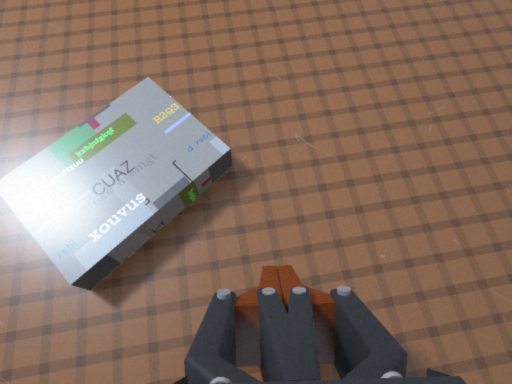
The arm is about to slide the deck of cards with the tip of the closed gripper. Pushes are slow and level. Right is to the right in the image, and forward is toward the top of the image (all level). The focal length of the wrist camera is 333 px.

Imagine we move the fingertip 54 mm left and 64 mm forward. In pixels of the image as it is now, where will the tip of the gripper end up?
[166, 160]

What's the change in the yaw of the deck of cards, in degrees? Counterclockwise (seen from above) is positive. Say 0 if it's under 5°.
26
